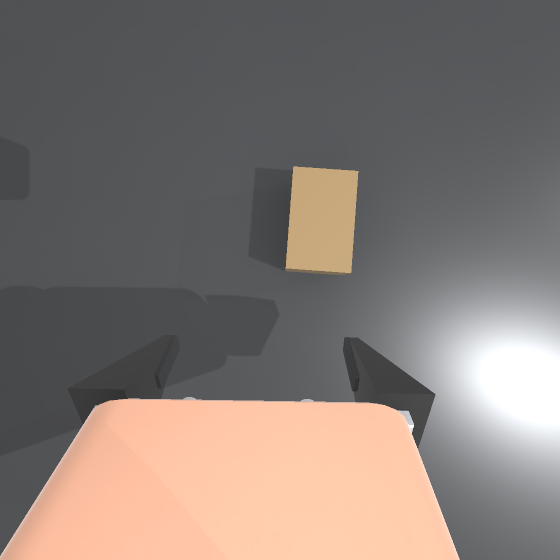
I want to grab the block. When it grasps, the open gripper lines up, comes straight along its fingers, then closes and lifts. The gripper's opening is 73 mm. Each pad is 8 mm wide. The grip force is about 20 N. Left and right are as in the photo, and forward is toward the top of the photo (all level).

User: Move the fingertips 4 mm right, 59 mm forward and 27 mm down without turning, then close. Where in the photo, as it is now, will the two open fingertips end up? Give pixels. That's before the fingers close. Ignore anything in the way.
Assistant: [204, 222] and [341, 223]

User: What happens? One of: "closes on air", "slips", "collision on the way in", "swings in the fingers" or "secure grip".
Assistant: collision on the way in

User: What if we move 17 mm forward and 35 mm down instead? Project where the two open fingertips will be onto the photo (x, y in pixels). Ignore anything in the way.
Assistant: [199, 300] and [331, 302]

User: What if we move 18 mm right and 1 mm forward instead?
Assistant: [219, 339] and [384, 341]

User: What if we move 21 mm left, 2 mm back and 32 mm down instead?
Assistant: [159, 335] and [293, 337]
